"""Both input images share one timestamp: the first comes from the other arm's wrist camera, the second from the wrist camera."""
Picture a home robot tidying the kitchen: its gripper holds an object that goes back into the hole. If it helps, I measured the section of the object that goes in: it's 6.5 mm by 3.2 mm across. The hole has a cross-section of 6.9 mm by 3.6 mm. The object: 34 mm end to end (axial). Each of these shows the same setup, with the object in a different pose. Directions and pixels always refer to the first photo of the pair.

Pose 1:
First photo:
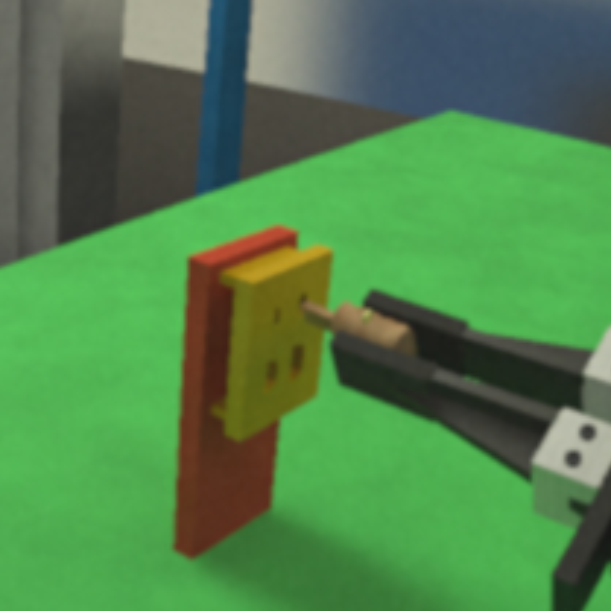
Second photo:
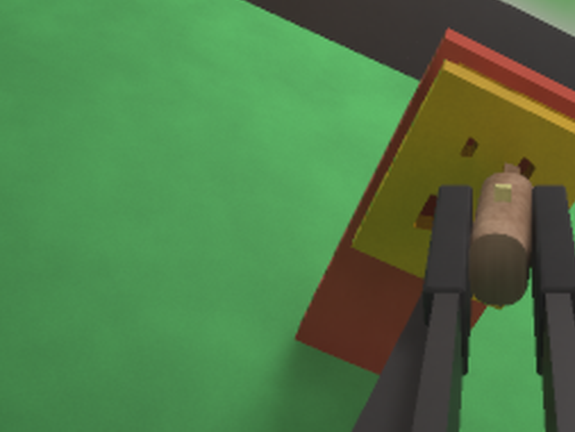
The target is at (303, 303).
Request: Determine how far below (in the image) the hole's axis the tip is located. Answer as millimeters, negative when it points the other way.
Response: +1.5
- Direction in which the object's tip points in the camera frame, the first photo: [-0.74, -0.31, 0.60]

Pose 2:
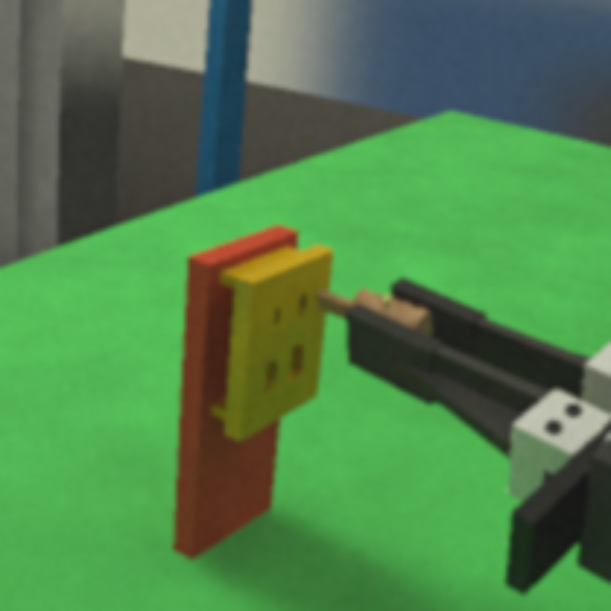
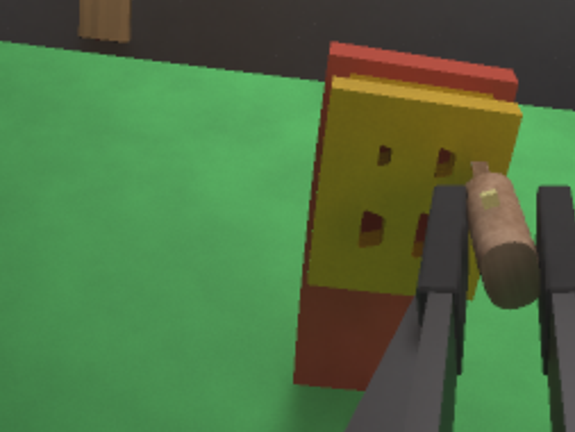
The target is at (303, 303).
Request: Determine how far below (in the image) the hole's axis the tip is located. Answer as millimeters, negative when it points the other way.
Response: -2.9
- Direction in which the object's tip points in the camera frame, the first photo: [-0.80, -0.29, 0.53]

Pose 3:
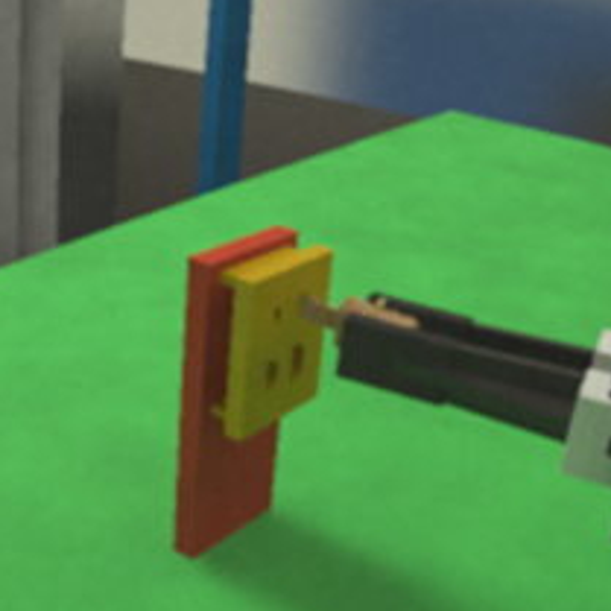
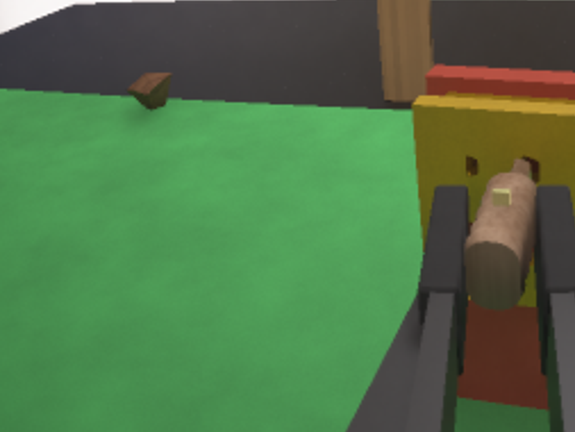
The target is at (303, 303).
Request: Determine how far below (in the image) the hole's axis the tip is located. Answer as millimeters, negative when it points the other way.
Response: +0.4
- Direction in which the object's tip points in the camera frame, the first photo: [-0.82, -0.33, 0.48]
